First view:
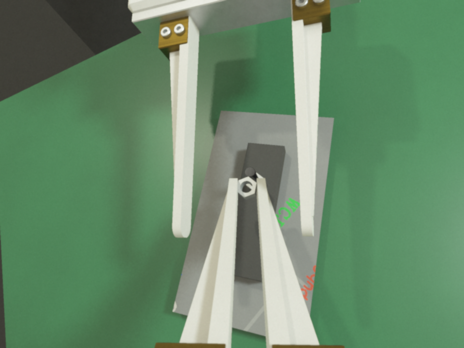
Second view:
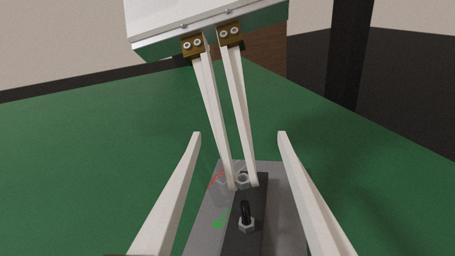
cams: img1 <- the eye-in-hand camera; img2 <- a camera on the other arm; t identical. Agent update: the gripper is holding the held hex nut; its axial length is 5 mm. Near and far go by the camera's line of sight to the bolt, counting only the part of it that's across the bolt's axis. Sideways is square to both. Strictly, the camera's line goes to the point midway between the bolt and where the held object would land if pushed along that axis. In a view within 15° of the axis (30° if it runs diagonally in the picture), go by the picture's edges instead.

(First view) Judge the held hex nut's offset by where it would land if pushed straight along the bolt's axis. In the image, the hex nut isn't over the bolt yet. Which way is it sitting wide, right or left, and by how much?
Left, 5.5 mm

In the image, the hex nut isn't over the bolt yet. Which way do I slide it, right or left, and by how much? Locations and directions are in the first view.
Right, 5.5 mm
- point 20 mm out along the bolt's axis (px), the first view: (242, 157)
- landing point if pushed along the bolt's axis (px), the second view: (243, 189)

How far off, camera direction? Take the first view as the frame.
10.3 mm too close to the camera.
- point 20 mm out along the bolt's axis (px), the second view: (242, 178)
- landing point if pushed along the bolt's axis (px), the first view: (249, 192)
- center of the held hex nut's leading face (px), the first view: (248, 189)
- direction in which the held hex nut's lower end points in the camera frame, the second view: [0.11, 0.86, 0.50]
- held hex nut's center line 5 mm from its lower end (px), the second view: (242, 178)
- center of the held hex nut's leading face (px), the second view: (243, 184)
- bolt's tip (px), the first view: (249, 171)
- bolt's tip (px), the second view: (244, 203)
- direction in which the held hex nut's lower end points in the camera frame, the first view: [0.23, 0.34, 0.91]
